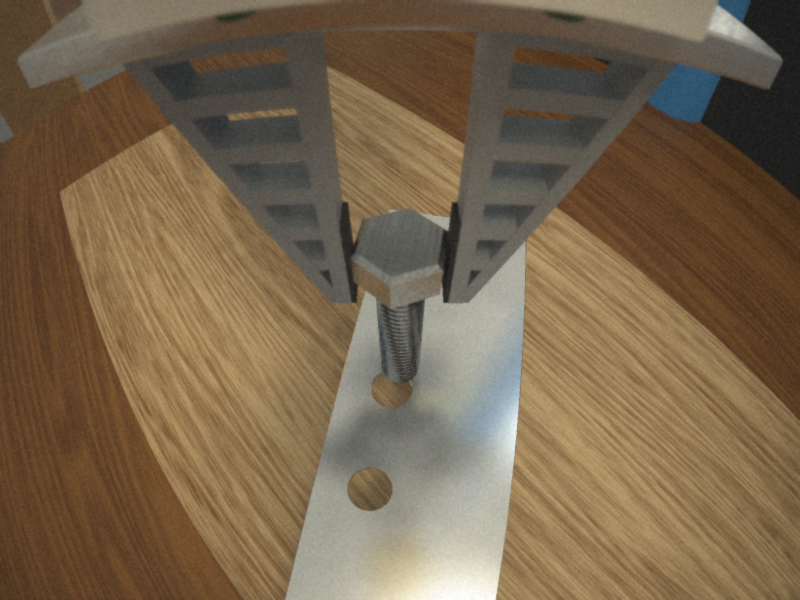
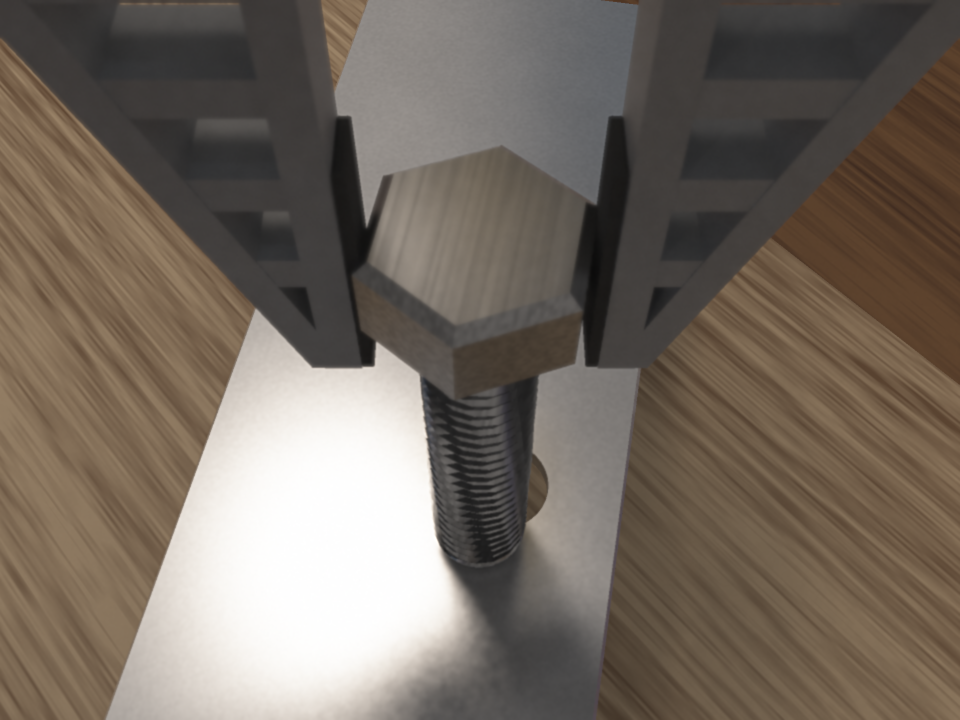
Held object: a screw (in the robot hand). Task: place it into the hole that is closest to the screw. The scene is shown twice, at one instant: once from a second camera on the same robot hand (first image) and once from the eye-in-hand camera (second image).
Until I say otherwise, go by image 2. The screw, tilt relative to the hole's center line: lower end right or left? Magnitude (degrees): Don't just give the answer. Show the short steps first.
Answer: Lower end at (479, 525)
50 mm back along its center line: (478, 298)
If it were straight, that would be at (478, 298)
The difference has a component of 0.0 px right
At about 11.27 px/mm, that's 0.0 / 11.27 = 0.0 mm
Its back end leans asin(0.0 / 50) = 0° that way
=> 0°
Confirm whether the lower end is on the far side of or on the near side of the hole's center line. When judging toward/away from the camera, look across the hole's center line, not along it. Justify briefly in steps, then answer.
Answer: Image 2: lower end at (479, 525), hole at (499, 484)
Image 1: lower end at (400, 367), hole at (391, 388)
Let g be the gap along the axis, d the offset away from image 2's camera, and s the offset to the right in image 2
s ≈ -2.6 mm
In image 2 it looks -5.4 mm out along the axis: 0.43 g + 0.9 d + 0.02 s = -5.4
In image 1 it looks 6.6 mm out along the axis: 0.38 g - 0.92 d + 0.06 s = 6.6
Solving: g = 1.6 mm, d = -6.7 mm
=> near side
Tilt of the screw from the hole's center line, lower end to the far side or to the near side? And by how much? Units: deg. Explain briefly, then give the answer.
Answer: If it were straight, the screw would be seen about 23° from end-on
It's seen about 23° from end-on
Its back end leans 23 - 23 = 0°
=> 0°
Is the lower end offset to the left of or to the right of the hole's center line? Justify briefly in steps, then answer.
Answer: Lower end at (479, 525), hole at (499, 484)
Gap along the axis ≈ 1.5 mm
Pushed straight in, it lands at (479, 530)
Its miss has a component of 19.6 px left
Scale that way ≈ 7.64 px/mm
Offset = 19.6 / 7.64 = 2.6 mm
=> left
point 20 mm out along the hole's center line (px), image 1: (390, 360)
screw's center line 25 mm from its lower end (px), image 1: (400, 326)
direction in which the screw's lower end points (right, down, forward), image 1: [0.00, 0.56, 0.83]
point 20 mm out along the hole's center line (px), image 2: (502, 409)
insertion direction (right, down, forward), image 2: [0.00, 0.53, 0.85]
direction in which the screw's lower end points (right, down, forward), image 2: [0.00, 0.53, 0.85]
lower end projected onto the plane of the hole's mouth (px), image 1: (400, 369)
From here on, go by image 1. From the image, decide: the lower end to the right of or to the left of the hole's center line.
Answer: right
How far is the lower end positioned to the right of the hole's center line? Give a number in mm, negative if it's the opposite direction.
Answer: 2.9
